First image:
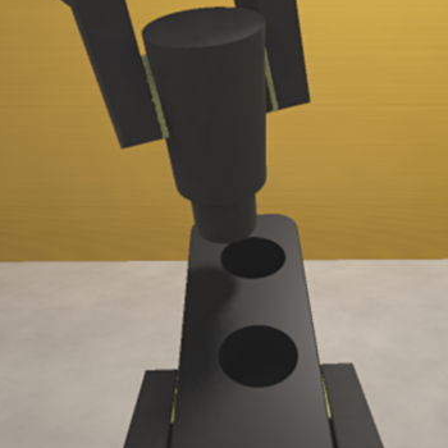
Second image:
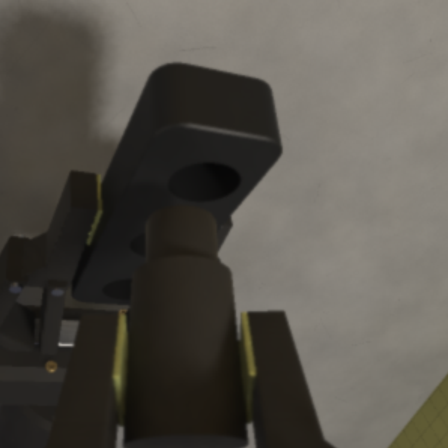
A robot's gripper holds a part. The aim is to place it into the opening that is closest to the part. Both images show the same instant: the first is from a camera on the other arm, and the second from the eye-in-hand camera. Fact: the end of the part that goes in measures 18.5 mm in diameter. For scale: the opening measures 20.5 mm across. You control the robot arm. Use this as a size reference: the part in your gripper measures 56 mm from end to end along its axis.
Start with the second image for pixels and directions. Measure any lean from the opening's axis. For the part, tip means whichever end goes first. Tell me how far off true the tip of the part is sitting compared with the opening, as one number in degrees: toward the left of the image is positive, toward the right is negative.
-3°

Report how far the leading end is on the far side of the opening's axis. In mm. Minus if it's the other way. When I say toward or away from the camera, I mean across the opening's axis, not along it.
-2.6

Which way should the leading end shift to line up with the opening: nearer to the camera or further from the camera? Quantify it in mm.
Further, 2.6 mm

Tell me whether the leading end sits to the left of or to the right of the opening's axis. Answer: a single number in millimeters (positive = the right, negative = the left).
-7.2
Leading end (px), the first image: (226, 224)
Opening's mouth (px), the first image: (253, 256)
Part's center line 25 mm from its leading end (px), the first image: (217, 149)
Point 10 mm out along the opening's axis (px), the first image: (252, 231)
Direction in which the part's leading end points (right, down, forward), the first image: [0.07, 0.74, 0.67]
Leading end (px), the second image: (181, 222)
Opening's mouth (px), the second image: (204, 183)
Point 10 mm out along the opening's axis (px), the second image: (207, 214)
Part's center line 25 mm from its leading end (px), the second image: (182, 311)
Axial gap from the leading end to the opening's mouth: 13.1 mm
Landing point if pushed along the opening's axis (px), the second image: (178, 180)
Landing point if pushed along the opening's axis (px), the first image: (228, 258)
